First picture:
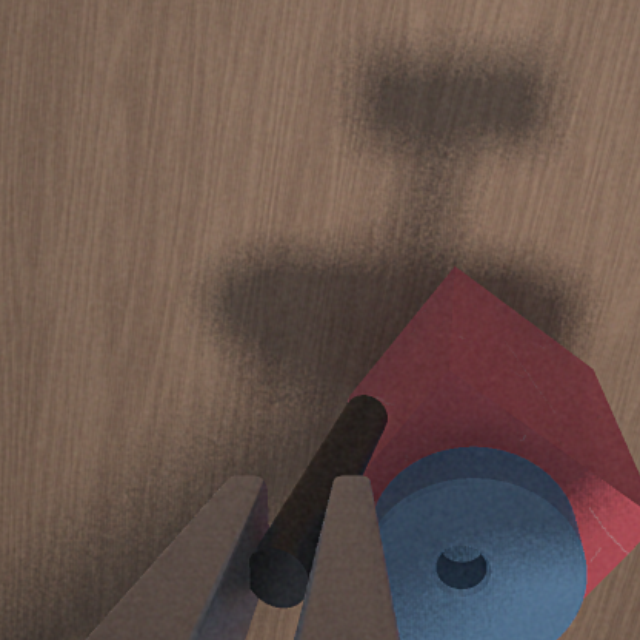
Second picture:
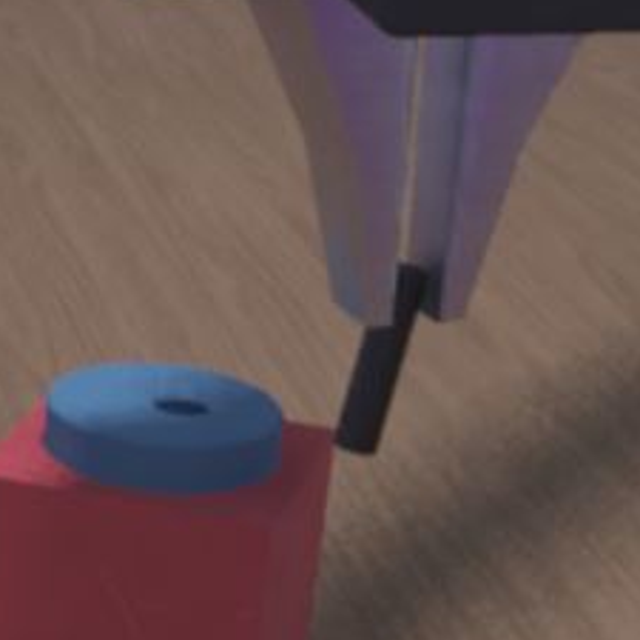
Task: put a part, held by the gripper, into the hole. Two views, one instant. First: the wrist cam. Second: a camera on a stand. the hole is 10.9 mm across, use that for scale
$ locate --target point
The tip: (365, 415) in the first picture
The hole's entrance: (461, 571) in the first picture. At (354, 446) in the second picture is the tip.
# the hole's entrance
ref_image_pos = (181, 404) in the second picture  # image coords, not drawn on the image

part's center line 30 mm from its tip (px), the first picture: (295, 544)
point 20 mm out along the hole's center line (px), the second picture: (192, 308)
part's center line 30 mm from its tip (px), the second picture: (398, 295)
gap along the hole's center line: 4.9 mm
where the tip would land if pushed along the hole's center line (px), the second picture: (351, 470)
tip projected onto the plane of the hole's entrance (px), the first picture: (370, 400)
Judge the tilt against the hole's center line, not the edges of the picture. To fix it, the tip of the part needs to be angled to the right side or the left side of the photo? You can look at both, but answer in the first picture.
It needs to be angled to the left side.
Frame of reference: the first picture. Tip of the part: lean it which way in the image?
Left
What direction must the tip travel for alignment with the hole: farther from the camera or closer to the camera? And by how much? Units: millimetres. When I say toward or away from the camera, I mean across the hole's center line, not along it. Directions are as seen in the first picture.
farther, 37.2 mm
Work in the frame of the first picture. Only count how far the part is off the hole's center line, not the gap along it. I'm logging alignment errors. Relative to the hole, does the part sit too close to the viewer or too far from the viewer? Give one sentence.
It sits too close to the viewer.
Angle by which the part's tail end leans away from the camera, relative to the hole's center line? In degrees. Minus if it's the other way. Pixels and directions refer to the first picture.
-1
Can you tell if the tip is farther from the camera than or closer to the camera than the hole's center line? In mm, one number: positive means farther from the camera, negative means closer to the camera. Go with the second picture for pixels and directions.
-27.0
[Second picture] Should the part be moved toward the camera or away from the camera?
away from the camera
